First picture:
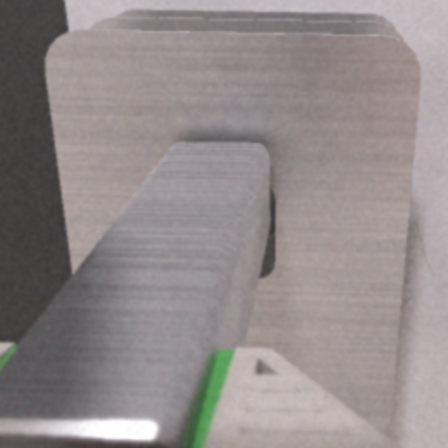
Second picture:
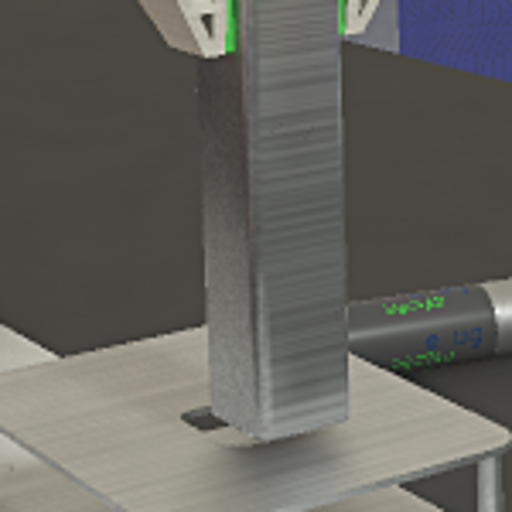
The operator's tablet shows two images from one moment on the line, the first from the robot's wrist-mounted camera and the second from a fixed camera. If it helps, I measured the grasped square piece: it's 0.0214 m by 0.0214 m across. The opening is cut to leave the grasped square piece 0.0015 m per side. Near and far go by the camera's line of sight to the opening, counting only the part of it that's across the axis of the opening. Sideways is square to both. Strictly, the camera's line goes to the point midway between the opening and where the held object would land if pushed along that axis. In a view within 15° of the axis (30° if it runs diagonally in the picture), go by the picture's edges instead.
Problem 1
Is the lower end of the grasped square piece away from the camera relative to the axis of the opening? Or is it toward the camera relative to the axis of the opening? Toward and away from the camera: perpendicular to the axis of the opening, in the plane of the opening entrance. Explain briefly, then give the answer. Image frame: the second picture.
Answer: The second picture: leading end at x=280, y=417, opening at x=255, y=418
The first picture: leading end at x=221, y=189, opening at x=222, y=230
Let g be the gap along the axis, d the offset away from the second picture's camera, and s the offset to the right in the second picture
s ≈ 4.9 mm
In the second picture it looks -0.2 mm out along the axis: 0.94 g + 0.35 d = -0.2
In the first picture it looks -8.3 mm out along the axis: 0.4 g + 0.9 d - 0.16 s = -8.3
Solving: g = 3.5 mm, d = -9.9 mm
So: toward
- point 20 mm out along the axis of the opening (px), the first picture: x=208, y=267
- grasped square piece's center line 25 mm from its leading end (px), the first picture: x=201, y=233
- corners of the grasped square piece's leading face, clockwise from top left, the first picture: x=173, y=144, x=265, y=145, x=266, y=232, x=179, y=230
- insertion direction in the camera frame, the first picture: [0.04, -0.43, 0.90]
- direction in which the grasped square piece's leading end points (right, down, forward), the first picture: [0.05, -0.42, 0.90]
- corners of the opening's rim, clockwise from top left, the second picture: x=172, y=414, x=277, y=388, x=339, y=421, x=232, y=449
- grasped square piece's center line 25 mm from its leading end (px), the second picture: x=276, y=295
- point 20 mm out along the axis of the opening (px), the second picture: x=251, y=323
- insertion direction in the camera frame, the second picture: [0.01, 0.96, 0.27]
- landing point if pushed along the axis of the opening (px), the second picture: x=281, y=434
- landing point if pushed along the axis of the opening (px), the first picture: x=223, y=184
